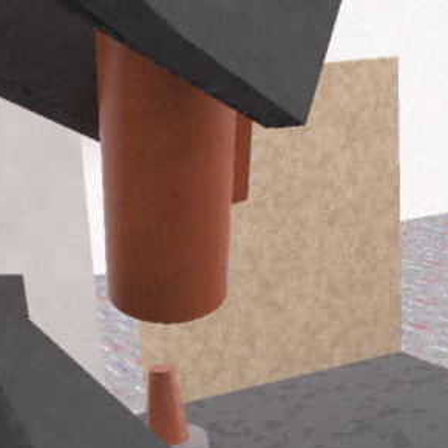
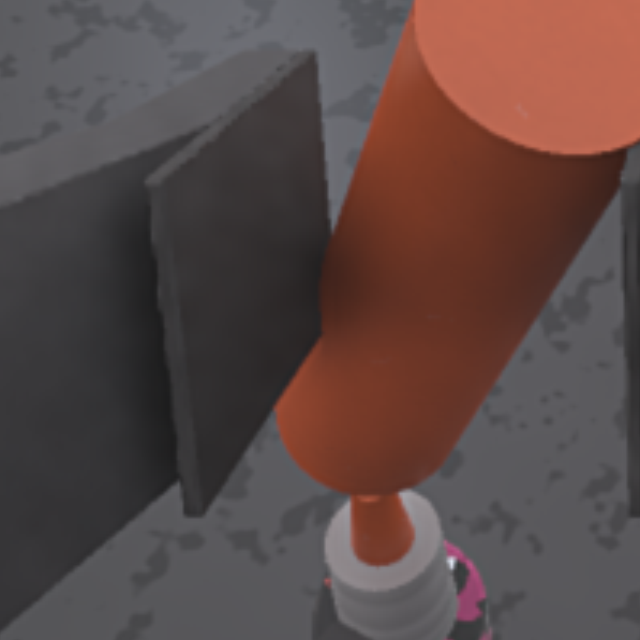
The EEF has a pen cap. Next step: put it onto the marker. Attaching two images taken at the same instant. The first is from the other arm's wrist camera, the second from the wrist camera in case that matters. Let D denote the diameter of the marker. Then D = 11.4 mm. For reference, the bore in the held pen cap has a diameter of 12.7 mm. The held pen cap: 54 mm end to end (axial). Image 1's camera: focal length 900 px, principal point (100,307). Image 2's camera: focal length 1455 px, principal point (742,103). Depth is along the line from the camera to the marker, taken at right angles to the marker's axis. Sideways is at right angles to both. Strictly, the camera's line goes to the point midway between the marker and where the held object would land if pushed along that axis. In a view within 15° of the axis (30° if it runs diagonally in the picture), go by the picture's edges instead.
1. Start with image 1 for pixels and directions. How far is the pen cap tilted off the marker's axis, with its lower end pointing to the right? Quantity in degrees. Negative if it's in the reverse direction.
-3.7
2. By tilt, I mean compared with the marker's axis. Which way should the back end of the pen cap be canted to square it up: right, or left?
It should be canted left.
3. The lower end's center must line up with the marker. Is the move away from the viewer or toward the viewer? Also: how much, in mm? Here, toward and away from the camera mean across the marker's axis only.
0.1 mm away
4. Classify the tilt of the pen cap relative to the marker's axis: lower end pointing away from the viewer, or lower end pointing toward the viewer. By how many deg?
20.2° away
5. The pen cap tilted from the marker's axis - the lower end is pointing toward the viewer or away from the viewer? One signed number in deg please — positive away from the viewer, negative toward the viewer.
+20.2
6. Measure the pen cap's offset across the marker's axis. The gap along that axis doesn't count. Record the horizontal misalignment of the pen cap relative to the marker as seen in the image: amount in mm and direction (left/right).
1.4 mm right
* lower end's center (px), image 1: (166,290)
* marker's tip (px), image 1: (161,367)
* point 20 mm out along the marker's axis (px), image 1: (149,213)
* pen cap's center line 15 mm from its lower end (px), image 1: (167,182)
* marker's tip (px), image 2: (370,483)
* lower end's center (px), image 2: (370,408)
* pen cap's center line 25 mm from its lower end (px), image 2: (437,272)
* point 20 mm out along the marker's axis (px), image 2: (341,348)
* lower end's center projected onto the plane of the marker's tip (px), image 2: (383,472)
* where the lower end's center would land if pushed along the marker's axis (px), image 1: (172,367)
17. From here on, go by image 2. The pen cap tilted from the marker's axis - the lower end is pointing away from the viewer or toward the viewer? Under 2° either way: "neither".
away
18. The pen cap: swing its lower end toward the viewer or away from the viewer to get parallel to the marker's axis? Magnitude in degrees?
15.1° toward
